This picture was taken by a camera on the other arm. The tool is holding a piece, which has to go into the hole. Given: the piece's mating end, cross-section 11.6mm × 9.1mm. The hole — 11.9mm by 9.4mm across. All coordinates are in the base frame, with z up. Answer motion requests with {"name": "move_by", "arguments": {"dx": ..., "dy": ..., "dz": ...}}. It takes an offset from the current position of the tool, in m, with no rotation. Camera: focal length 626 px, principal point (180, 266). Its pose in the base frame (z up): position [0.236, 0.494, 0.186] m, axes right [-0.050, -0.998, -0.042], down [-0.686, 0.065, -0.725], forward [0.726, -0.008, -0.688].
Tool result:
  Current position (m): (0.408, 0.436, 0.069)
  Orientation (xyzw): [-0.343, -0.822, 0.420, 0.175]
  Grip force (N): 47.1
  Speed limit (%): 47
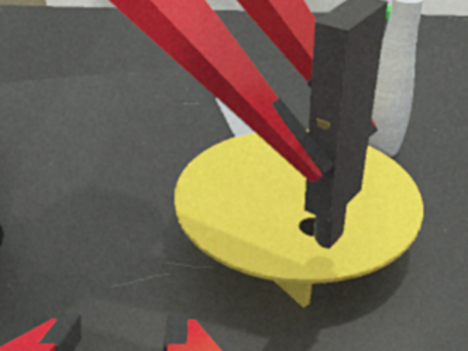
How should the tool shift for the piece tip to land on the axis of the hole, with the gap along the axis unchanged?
{"name": "move_by", "arguments": {"dx": 0.019, "dy": 0.001, "dz": 0.000}}
